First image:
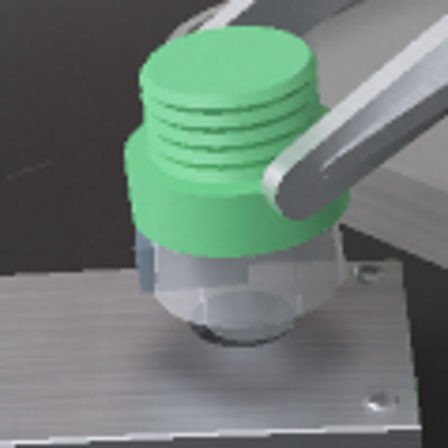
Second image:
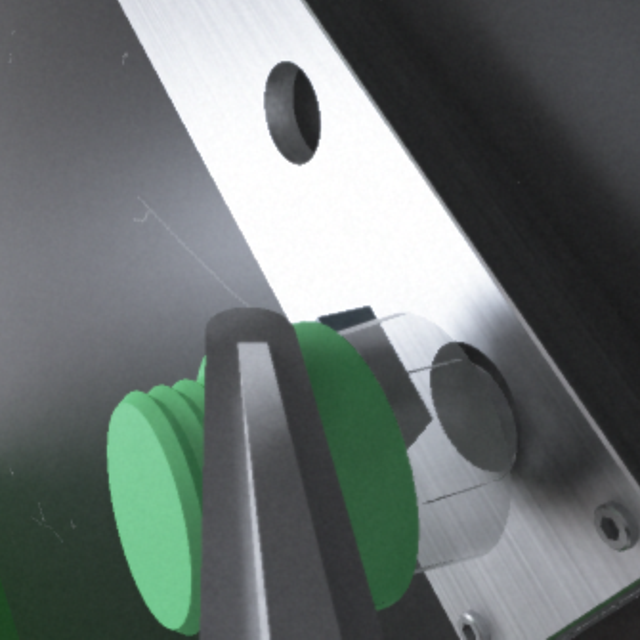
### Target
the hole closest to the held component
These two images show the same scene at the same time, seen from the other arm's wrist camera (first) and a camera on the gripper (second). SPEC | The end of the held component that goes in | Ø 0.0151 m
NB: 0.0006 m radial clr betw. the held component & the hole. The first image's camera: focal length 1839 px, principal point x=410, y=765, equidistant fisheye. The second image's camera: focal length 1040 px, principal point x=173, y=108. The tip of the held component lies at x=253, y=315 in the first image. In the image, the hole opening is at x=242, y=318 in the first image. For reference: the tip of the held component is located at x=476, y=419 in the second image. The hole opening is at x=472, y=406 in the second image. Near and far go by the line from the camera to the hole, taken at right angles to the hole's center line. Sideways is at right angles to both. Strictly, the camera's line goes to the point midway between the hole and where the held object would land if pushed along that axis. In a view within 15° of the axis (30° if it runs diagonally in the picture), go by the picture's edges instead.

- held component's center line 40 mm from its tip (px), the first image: x=230, y=89
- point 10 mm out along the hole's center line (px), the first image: x=240, y=264
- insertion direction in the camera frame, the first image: [-0.02, 0.67, 0.74]
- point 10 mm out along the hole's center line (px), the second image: x=409, y=428
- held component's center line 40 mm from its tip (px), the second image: x=186, y=501
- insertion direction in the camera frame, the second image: [0.89, -0.15, 0.42]
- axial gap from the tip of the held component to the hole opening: 1 mm
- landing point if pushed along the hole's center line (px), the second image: x=479, y=417
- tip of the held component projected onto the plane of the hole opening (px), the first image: x=253, y=318
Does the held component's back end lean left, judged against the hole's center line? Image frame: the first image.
yes
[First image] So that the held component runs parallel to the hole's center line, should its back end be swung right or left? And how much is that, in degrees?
right, 3°
